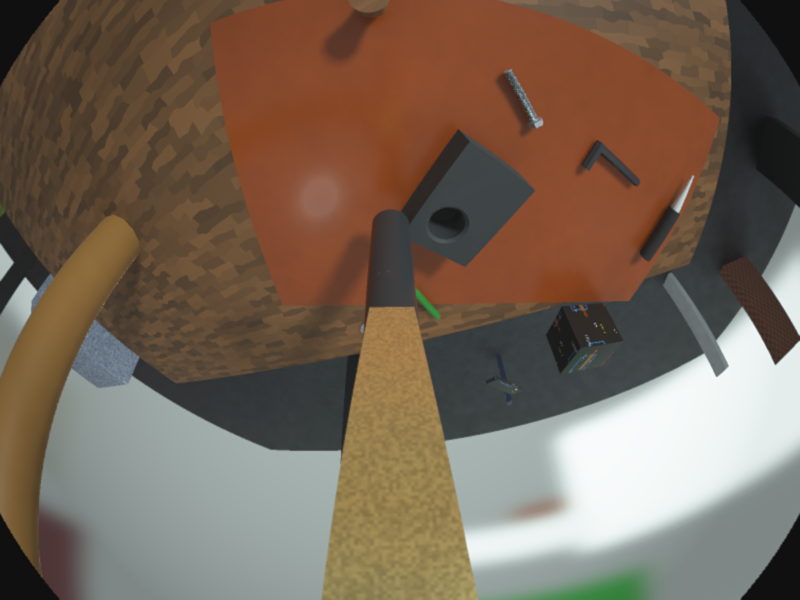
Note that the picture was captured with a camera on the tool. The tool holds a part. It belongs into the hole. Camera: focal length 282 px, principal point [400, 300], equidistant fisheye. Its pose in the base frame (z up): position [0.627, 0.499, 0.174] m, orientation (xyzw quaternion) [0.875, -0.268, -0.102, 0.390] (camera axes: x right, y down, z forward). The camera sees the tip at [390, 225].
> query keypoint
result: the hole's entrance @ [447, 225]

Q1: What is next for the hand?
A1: Move the part 35.3 mm right and 7.7 mm away from the camera. Then push it straight in.
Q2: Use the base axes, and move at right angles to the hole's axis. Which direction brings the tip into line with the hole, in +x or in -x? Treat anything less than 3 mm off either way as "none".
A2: +x
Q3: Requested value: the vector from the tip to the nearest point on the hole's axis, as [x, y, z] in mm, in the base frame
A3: [29.4, -21.0, 0.0]
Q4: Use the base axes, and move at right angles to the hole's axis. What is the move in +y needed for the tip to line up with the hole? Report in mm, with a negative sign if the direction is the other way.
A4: -21.0
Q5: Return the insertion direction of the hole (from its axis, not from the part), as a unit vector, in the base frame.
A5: [0.00, 0.00, -1.00]
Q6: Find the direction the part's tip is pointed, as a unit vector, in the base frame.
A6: [0.00, 0.00, -1.00]
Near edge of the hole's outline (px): [446, 209]
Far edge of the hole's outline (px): [448, 240]
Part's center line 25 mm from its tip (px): [390, 249]
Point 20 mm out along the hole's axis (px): [453, 244]
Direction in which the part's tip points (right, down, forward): [-0.03, -0.74, 0.68]
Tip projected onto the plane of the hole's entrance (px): [390, 223]
